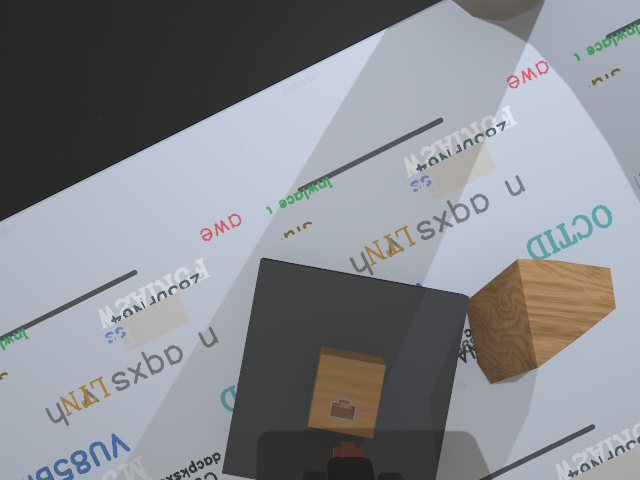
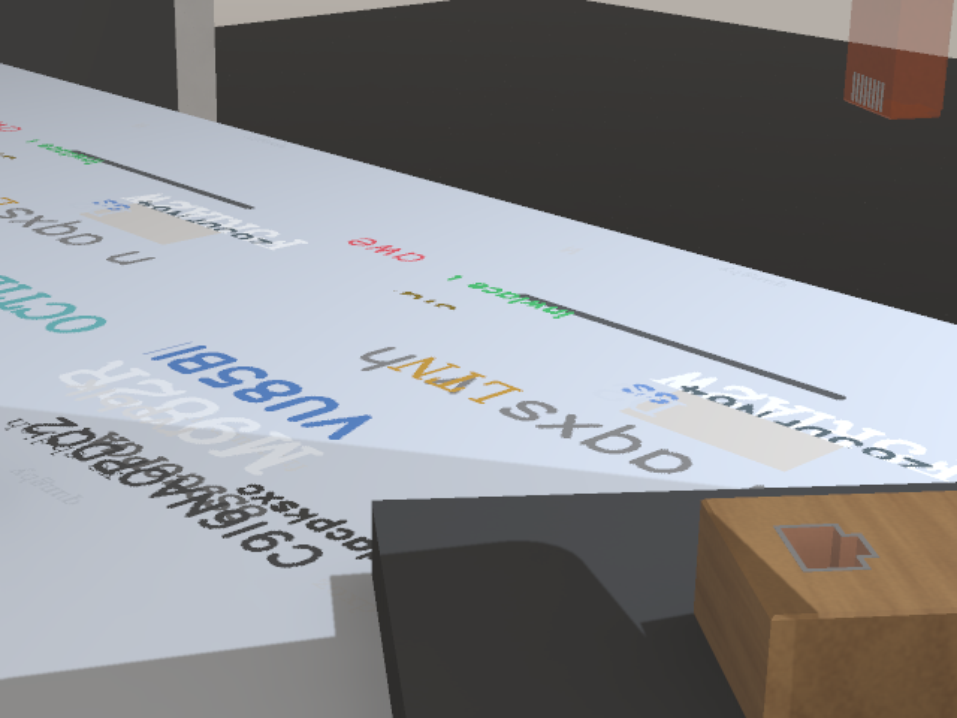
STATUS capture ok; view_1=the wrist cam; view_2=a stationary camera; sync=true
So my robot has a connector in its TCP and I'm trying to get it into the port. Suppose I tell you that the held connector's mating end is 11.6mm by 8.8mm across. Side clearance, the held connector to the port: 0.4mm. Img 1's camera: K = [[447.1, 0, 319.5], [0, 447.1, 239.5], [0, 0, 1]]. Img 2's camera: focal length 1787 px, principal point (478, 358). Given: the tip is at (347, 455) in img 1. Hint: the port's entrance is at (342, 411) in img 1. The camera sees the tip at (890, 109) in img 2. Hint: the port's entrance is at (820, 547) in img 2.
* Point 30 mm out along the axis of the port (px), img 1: (345, 436)
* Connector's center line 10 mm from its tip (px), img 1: (348, 467)
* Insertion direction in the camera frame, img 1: [0.01, -0.01, 1.00]
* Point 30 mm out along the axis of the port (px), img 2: (840, 327)
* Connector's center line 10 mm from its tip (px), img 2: (898, 25)
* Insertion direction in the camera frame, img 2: [-0.02, 0.94, 0.33]
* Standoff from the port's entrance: 57.0 mm
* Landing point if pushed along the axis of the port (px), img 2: (849, 541)
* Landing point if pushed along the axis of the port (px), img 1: (341, 402)

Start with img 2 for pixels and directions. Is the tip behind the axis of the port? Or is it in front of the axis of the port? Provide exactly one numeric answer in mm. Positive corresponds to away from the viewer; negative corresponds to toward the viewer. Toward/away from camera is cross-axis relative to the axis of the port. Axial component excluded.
+2.8

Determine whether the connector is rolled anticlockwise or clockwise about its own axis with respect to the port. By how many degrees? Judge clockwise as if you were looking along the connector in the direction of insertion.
9.5 degrees anticlockwise

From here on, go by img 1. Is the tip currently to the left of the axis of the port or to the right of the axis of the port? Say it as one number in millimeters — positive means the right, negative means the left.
-0.1
